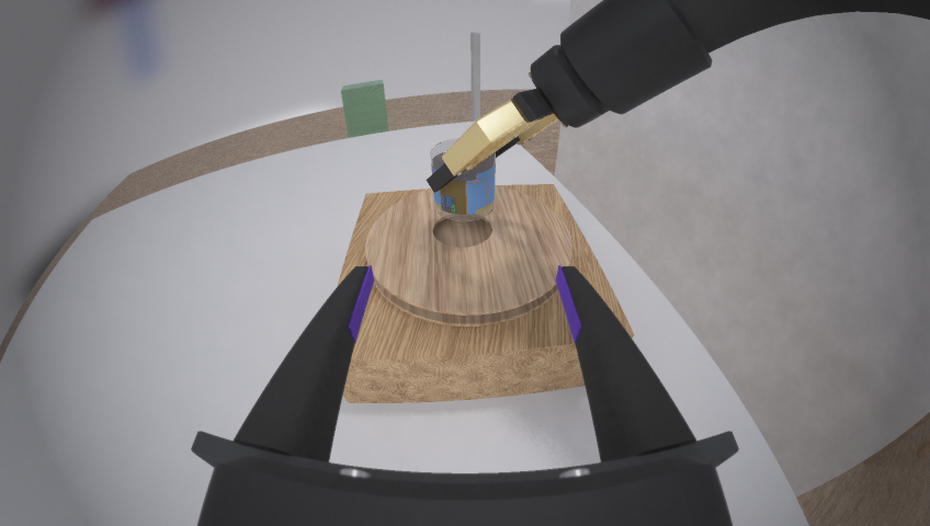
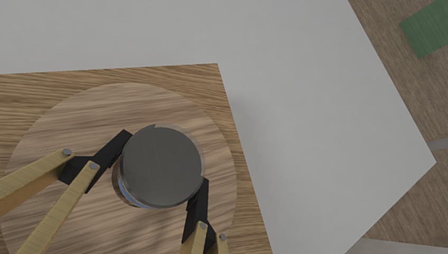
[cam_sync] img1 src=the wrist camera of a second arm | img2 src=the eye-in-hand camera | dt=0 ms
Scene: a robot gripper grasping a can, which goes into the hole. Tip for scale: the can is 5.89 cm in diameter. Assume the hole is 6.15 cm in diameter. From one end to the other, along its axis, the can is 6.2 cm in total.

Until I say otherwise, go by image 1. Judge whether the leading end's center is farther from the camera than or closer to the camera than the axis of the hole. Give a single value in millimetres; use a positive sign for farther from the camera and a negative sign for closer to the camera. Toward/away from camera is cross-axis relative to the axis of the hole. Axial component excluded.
+2.8
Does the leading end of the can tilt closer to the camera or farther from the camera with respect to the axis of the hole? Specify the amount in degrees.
farther, 1 degree
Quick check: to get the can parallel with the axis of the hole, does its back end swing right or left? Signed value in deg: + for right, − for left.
+1
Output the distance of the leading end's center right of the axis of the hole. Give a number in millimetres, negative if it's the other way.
+2.7
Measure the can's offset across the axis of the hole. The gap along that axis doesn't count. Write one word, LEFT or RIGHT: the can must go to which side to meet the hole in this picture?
LEFT
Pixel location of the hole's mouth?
(462, 228)
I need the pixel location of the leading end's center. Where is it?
(464, 205)
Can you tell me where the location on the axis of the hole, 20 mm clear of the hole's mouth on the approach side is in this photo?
(462, 212)
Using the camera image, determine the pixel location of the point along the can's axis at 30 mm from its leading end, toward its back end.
(463, 179)
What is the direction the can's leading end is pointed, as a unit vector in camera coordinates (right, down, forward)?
[0.02, 0.74, 0.67]
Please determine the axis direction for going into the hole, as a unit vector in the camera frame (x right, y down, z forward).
[0.02, 0.75, 0.66]
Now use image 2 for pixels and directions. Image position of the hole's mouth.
(145, 175)
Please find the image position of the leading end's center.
(153, 174)
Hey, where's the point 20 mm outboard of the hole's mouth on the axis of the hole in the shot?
(148, 172)
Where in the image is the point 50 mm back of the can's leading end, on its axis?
(163, 165)
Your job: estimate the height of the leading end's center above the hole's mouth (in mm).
26.0 mm
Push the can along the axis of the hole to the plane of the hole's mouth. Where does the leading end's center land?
(149, 177)
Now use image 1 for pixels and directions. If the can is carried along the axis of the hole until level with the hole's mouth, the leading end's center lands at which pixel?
(465, 227)
